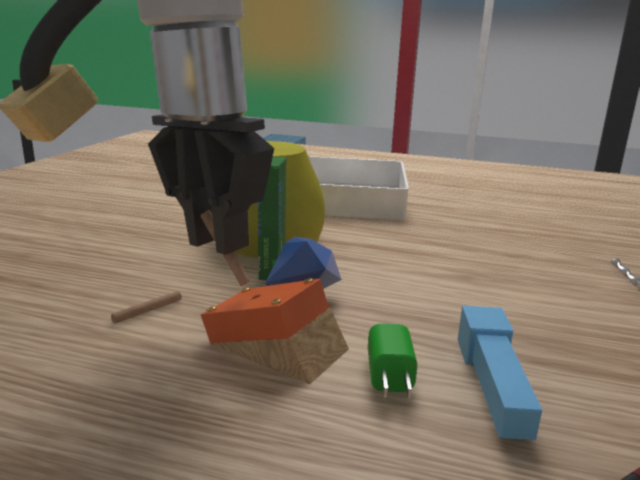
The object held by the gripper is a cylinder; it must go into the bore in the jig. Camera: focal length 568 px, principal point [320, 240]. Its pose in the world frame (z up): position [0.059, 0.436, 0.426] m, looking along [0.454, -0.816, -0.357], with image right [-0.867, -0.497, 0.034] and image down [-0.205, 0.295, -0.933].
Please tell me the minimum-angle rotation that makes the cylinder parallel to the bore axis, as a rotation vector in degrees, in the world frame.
[-2, -17, 0]
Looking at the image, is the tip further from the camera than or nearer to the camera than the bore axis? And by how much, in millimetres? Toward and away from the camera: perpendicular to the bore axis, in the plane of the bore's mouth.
Unclear from this view: somewhere between 13.0 mm nearer and 1.0 mm further. I'd look again from closer, or from another side.
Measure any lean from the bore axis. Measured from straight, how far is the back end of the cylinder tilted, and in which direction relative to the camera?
13°, away from the camera
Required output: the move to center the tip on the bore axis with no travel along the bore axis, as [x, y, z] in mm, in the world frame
[-1.0, -3.0, 0.4]
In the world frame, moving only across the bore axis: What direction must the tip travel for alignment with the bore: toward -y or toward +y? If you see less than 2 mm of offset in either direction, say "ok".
-y
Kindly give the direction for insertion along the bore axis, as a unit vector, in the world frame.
[-0.38, 0.01, -0.93]
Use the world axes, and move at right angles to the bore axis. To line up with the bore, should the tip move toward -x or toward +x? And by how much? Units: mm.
-x, 1.0 mm
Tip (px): [245, 283]
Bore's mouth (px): [254, 297]
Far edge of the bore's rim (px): [254, 295]
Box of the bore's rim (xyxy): [249, 294, 260, 299]
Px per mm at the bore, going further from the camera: 0.3
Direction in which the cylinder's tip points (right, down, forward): [0.50, 0.86, -0.05]
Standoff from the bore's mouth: 10.5 mm
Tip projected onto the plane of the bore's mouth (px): [250, 298]
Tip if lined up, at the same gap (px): [249, 281]
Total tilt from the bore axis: 17°
